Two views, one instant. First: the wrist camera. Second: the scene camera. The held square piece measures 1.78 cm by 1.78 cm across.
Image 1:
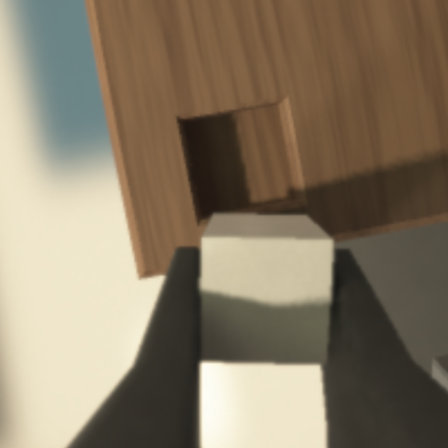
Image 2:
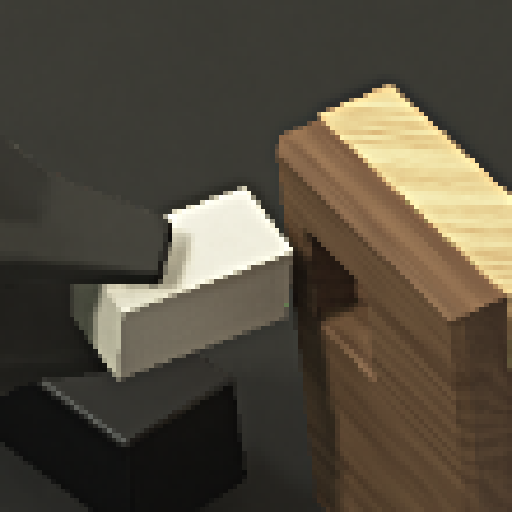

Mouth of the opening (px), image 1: [242, 160]
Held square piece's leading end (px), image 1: [259, 260]
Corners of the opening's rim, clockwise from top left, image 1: [181, 118], [283, 100], [302, 201], [201, 220]
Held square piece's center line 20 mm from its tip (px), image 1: [262, 281]
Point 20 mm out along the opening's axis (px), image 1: [251, 158]
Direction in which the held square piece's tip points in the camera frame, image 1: [0.06, -0.17, 0.98]
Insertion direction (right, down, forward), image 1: [-0.01, -0.15, 0.99]
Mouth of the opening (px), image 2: [337, 302]
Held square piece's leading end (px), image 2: [265, 252]
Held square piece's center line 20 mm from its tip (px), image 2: [168, 287]
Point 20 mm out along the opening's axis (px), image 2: [241, 345]
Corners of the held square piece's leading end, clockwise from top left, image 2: [245, 187], [293, 251], [286, 317], [238, 253]
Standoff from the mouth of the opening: 3.7 mm
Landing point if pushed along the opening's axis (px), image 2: [283, 245]
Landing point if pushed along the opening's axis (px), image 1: [257, 257]

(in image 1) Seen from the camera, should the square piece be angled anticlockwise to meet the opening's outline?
Yes

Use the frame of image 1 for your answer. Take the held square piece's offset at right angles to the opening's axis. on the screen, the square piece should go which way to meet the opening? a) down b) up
b

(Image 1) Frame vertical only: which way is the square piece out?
Toward the bottom

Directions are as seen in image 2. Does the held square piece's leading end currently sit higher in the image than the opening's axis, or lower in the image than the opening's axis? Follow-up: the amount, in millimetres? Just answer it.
13.6 mm higher
